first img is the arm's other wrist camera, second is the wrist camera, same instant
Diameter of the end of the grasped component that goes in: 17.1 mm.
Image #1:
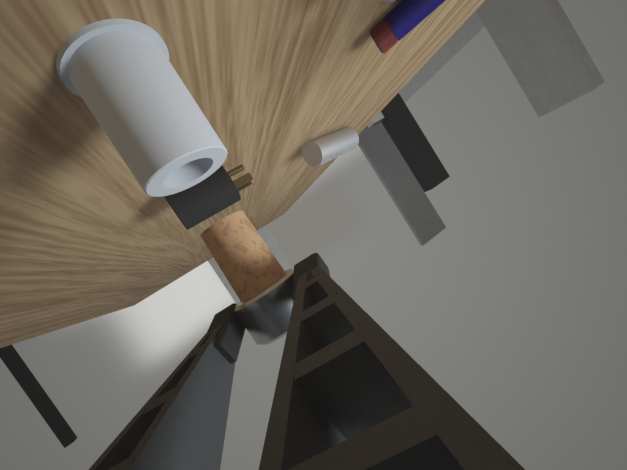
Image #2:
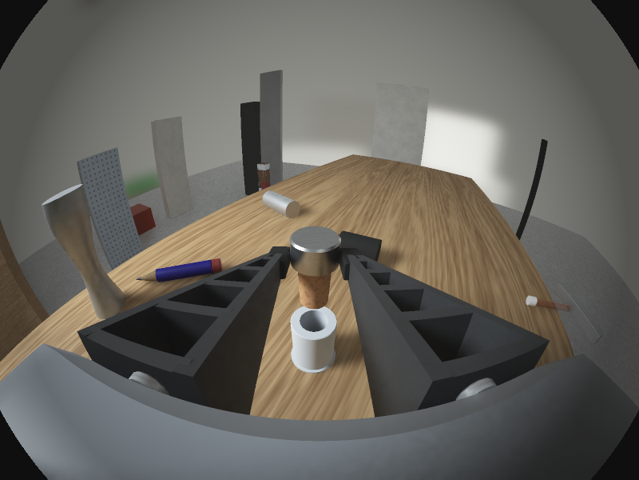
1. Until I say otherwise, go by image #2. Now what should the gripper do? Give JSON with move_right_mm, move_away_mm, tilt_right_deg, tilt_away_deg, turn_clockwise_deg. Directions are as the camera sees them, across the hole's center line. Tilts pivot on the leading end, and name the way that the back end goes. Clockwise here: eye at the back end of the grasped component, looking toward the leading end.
{"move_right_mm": 0.1, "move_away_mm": 0.2, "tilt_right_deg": 0, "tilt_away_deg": 0, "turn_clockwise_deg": 0}

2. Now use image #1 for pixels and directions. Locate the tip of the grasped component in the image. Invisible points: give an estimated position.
(222, 223)

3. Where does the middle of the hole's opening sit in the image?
(189, 173)

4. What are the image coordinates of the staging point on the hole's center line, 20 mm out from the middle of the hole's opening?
(222, 224)

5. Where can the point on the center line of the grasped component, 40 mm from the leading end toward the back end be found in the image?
(287, 322)

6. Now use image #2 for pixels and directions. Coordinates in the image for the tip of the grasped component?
(314, 298)

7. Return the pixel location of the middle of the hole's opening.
(313, 320)

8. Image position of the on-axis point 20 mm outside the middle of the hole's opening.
(314, 298)

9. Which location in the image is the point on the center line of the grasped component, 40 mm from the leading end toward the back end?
(315, 237)

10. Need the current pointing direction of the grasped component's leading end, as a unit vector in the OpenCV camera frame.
[-0.03, 0.86, 0.50]

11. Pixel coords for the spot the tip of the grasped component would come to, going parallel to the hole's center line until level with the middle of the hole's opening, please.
(313, 320)

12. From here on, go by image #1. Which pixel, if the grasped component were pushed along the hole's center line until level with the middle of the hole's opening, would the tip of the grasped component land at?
(189, 173)
